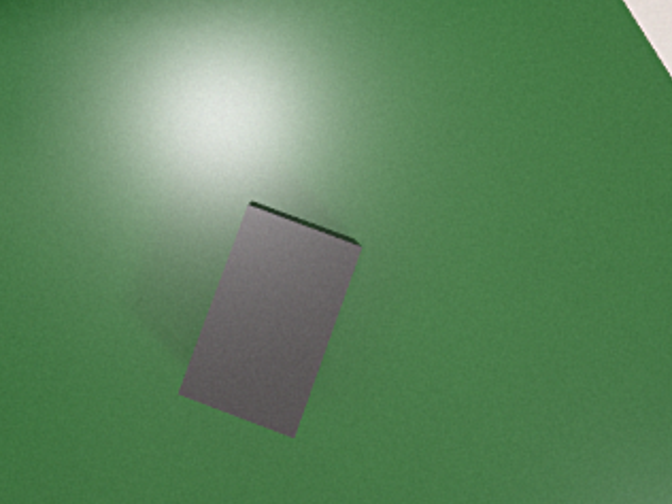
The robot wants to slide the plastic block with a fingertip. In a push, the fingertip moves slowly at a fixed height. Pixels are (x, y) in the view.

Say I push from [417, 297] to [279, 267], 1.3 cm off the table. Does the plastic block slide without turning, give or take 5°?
No
